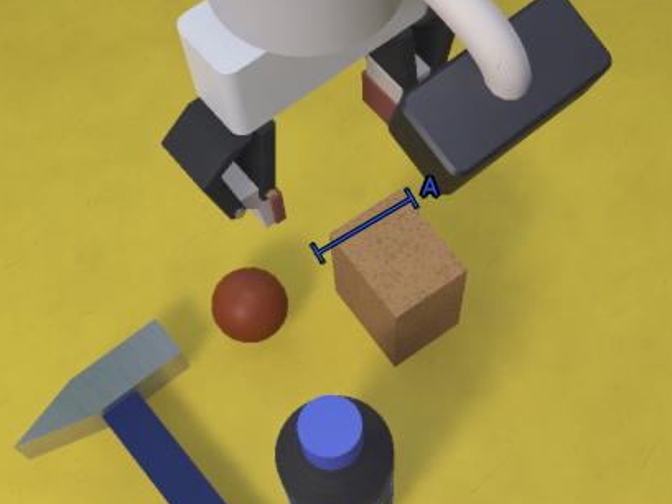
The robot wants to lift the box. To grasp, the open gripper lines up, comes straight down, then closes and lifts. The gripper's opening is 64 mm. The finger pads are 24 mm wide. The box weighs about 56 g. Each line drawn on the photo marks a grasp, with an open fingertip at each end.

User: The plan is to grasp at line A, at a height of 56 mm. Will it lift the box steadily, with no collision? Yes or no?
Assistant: Yes
